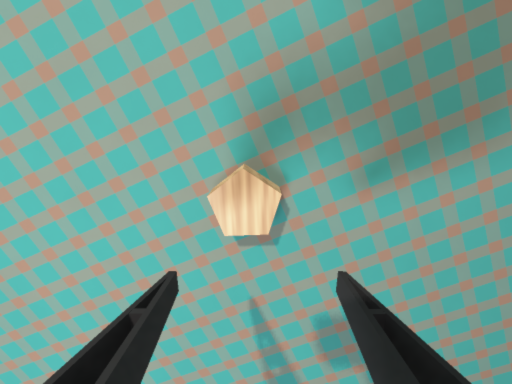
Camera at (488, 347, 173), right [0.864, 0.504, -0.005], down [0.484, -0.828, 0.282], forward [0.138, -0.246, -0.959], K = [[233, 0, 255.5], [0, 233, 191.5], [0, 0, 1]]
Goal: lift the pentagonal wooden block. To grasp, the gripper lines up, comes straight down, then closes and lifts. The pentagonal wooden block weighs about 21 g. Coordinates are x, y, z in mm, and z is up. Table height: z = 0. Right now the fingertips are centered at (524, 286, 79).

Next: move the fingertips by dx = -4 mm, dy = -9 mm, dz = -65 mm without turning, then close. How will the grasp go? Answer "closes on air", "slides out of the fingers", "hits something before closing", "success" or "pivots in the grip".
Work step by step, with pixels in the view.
Open fingertips: (195, 231) and (296, 231)
Their height above the table: 14 mm
Way in: clear.
The fingers overlap it by 6 mm from their tips.
Width at the pads: 35 mm
Once gripped, the pads press on it about 20° from head-on.
Weight: about 21 g
Center of mass: (245, 202), 20 mm horizontally from the middle of where it's gripped
The pads can hold that.
Answer: success

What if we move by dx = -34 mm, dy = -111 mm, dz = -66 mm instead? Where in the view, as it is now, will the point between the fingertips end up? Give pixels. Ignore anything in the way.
(155, 309)

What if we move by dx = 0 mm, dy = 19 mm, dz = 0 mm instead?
(278, 249)

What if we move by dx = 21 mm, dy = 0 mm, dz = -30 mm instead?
(286, 263)

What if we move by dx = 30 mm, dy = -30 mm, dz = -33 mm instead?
(273, 301)
